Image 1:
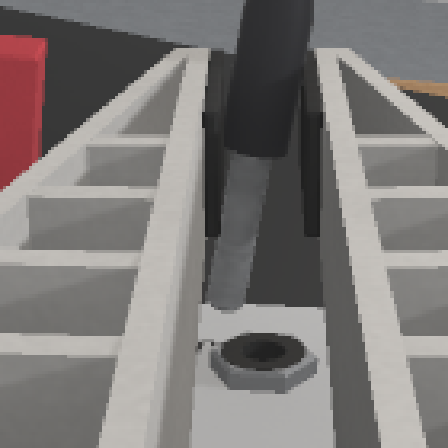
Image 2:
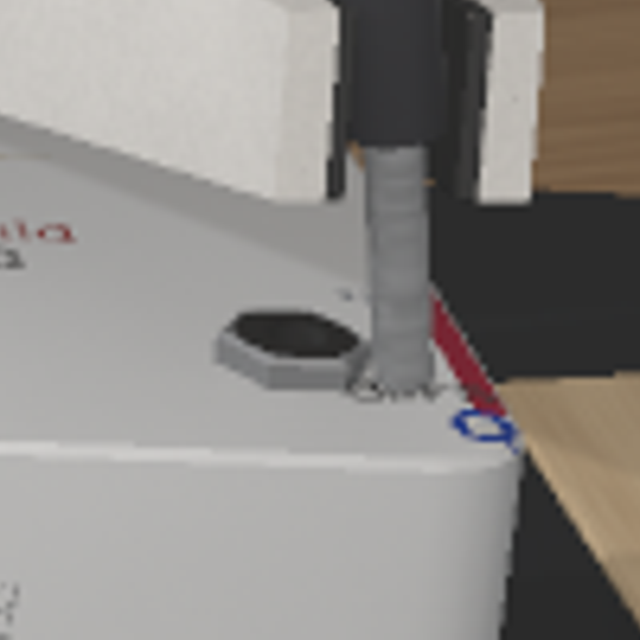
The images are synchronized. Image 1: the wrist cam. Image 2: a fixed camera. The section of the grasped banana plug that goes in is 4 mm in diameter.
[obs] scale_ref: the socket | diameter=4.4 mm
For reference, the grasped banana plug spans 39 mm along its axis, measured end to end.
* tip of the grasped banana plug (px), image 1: x=224, y=306
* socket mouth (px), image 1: x=263, y=351
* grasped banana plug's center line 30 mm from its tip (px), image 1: x=275, y=31
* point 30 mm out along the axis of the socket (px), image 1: x=265, y=51
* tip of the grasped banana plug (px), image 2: x=404, y=386
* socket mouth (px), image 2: x=294, y=334
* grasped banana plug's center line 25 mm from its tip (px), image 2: x=387, y=26
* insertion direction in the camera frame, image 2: [-0.11, 0.98, 0.17]
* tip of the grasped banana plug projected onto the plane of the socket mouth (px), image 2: x=403, y=391
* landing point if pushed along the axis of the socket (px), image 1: x=224, y=309
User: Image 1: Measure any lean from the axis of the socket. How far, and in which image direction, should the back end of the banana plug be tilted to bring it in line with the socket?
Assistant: 10° to the left
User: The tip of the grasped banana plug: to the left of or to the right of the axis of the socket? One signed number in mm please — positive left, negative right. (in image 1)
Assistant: +4.0
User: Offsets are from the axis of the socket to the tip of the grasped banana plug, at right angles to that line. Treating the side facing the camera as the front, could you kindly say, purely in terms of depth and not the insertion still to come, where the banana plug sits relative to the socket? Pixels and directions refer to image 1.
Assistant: Behind it
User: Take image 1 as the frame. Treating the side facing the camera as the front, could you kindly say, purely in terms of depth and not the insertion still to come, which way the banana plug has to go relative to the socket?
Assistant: Toward the front
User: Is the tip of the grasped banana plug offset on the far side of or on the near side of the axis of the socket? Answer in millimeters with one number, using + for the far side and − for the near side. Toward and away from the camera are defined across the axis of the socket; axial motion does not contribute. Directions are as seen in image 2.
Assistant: -7.5
